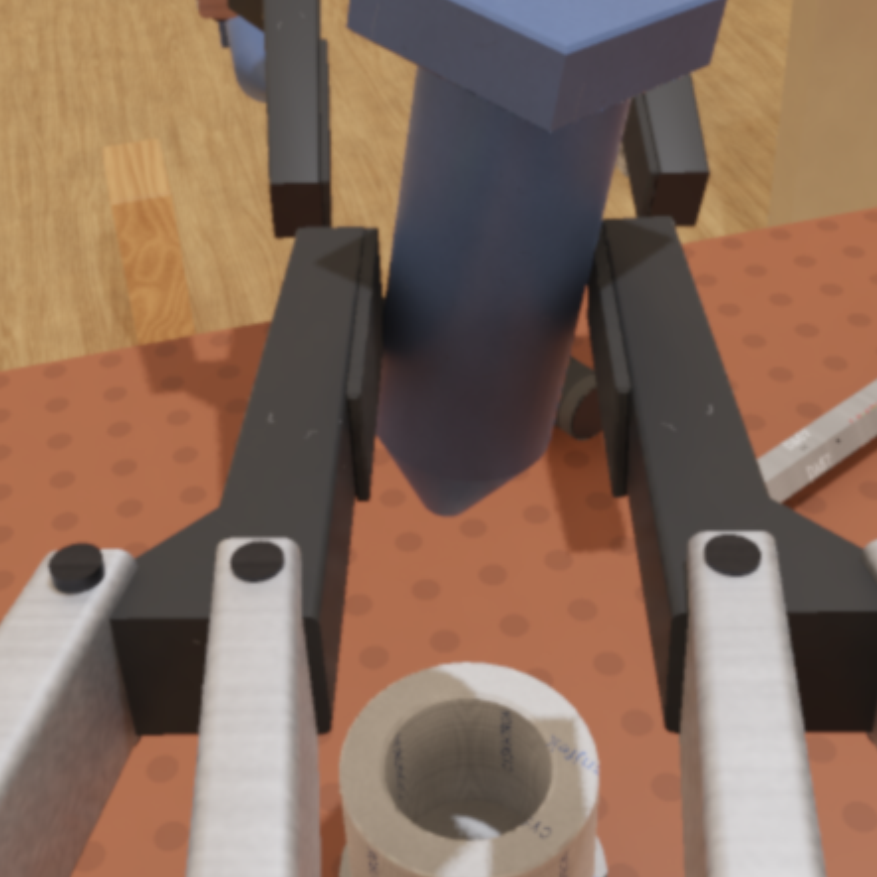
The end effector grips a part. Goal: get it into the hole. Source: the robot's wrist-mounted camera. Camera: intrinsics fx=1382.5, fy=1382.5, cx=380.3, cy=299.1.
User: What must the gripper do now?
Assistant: Tilt the part's back end 10.1 degrees to the left, pivoting on its lower end. Shift the part 2 mm to the right and 12 mm nearer to the camera. Then guide it straight in.
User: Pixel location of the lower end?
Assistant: (444, 500)
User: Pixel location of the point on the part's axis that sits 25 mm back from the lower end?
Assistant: (472, 350)
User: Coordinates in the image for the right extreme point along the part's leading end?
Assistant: (468, 502)
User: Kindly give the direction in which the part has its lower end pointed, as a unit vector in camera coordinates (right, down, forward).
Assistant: [-0.11, 0.82, 0.56]
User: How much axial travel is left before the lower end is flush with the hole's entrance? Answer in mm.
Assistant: 40 mm
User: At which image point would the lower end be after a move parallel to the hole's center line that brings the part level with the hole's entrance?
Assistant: (454, 697)
